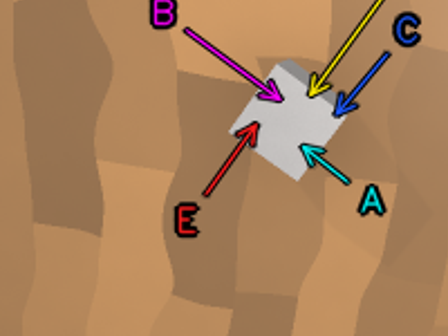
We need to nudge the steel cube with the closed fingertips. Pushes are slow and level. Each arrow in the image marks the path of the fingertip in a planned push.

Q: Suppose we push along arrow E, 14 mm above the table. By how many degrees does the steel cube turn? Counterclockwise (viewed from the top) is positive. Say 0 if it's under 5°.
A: -16
